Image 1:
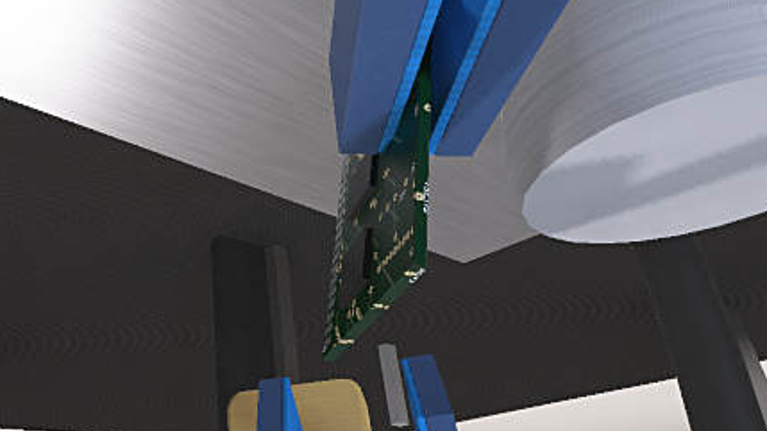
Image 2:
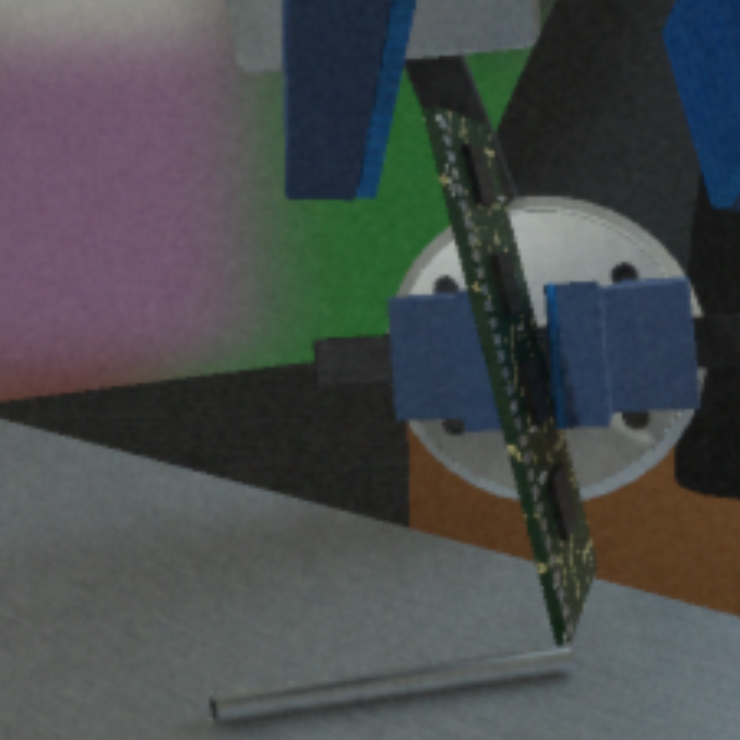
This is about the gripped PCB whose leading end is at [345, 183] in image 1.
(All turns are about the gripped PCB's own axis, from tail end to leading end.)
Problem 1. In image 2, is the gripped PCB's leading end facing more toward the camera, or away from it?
Toward

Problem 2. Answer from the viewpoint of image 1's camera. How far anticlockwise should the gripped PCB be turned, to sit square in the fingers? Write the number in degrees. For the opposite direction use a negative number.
+9.4

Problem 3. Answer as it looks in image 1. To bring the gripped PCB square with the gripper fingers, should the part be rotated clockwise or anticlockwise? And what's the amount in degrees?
9.4° anticlockwise
